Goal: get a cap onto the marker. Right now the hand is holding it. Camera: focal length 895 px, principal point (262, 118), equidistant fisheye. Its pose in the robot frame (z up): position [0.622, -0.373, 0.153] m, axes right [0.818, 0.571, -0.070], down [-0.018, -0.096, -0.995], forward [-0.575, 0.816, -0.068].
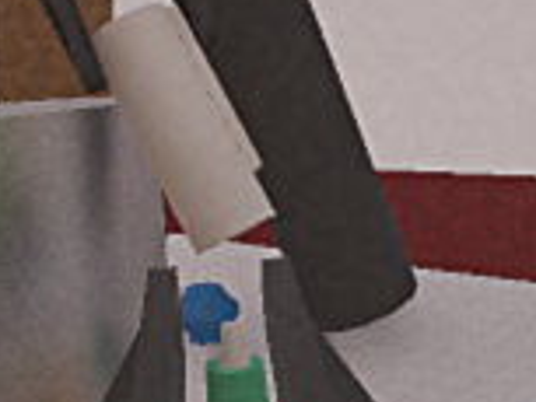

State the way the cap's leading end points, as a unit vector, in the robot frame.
[0.43, 0.10, -0.90]

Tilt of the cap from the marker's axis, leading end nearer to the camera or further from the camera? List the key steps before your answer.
If it were straight, the cap would be seen about 79° from end-on
It's seen about 90° from end-on
Its tail end leans 90 - 79 = 11° further from the camera, so its leading end points nearer to the camera
Answer: Nearer

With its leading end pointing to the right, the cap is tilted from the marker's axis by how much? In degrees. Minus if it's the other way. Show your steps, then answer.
Leading end at (236, 235)
30 mm back along its center line: (168, 106)
If it were straight, that would be at (225, 88)
The difference has a component of 59.0 px to the left
At about 4.9 px/mm, that's 59.0 / 4.9 = 12.0 mm
Its tail end leans asin(12.0 / 30) = 24° that way, so its leading end points to the right
Answer: 24

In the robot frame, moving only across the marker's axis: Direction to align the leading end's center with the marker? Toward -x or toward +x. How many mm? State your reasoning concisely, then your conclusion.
Move to the right ≈ -2.4 mm, along [0.79, 0.61, 0.00]
Move further from the camera ≈ -0.3 mm, along [-0.61, 0.79, 0.00]
x: -2.4 × 0.79 + -0.3 × -0.61 = -1.7 mm
Answer: 1.7 mm -x

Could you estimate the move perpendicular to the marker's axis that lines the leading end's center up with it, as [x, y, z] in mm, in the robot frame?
[-1.7, -1.7, 0.0]
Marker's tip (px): (231, 324)
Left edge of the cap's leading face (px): (197, 255)
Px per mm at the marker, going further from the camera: 1.4
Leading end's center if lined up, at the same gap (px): (224, 236)
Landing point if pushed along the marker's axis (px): (242, 322)
